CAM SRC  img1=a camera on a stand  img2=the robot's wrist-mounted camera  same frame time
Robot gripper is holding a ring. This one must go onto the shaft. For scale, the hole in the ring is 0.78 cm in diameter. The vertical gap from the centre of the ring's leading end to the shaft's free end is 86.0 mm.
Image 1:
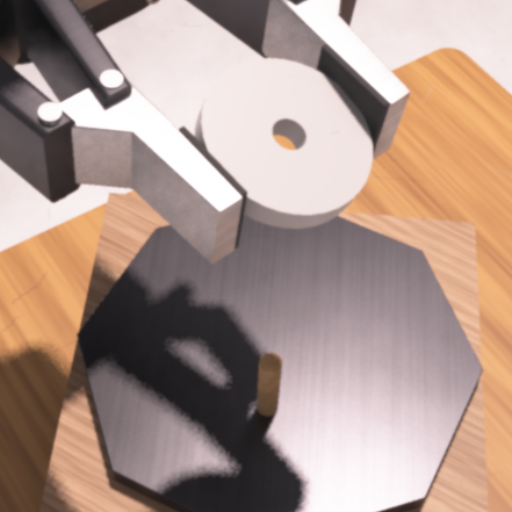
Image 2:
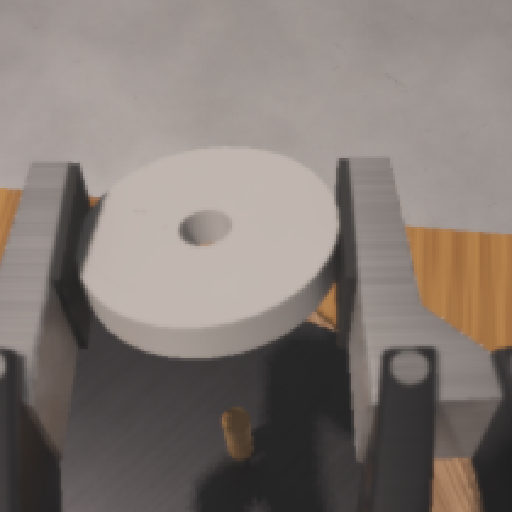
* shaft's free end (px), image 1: (270, 360)
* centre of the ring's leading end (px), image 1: (279, 150)
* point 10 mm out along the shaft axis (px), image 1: (272, 341)
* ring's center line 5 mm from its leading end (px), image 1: (286, 138)
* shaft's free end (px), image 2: (235, 418)
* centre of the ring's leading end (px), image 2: (212, 259)
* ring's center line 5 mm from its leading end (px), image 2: (206, 235)
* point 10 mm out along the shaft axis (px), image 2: (233, 406)
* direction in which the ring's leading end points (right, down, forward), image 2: [0.11, 0.78, 0.62]
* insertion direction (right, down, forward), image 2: [0.02, 0.55, 0.84]
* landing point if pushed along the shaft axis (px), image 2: (238, 425)
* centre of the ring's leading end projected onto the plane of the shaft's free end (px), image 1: (265, 357)
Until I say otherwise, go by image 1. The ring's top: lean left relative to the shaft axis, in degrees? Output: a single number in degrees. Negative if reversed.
-16.7
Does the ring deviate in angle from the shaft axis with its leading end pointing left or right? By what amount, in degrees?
left, 16.7 deg
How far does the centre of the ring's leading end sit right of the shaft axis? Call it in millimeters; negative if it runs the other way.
-1.6
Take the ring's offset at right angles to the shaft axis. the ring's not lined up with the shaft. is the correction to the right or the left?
to the right
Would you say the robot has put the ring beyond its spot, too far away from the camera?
Yes
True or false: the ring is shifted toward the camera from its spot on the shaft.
False
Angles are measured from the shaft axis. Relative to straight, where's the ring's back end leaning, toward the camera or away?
It's leaning toward the camera.
